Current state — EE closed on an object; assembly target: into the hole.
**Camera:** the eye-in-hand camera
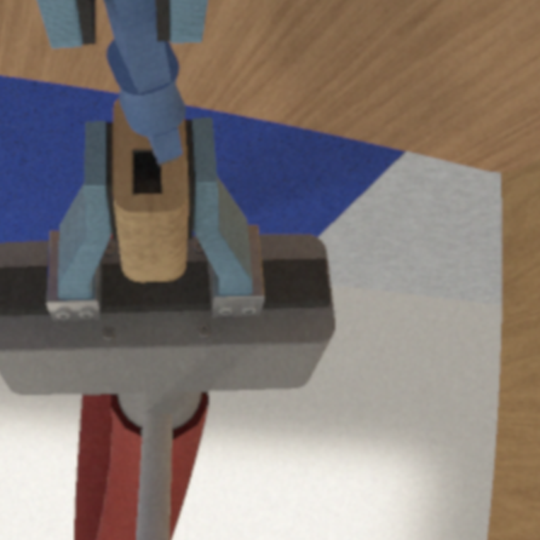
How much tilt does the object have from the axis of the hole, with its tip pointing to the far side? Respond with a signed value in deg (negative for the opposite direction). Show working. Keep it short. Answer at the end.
If it were straight, the object would be seen about 35° from end-on
It's seen about 27° from end-on
Its rear end leans 35 - 27 = 8° to the near side, so its tip points to the far side
So: 8

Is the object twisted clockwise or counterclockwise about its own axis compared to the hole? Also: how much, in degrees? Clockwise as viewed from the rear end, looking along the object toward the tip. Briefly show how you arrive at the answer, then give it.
Across its tip, its midline runs from (152, 148) to (170, 141)
Matched to the hole, that would run from (151, 145) to (171, 144)
So it's rolled about 19° counterclockwise
So: Counterclockwise, 19°

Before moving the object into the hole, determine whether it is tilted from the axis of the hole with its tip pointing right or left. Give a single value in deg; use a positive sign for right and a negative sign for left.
5

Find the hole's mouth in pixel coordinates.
(146, 171)

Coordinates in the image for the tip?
(161, 144)

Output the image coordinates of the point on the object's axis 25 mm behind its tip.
(149, 93)

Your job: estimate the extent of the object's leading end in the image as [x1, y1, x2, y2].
[144, 123, 178, 166]

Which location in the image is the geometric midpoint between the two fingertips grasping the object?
(125, 2)

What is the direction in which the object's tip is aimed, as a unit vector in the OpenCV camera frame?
[0.15, 0.24, 0.96]

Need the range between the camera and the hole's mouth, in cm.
20.3 cm

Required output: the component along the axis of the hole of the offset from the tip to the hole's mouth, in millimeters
11.5 mm

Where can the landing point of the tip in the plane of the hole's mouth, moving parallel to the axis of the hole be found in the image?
(162, 170)
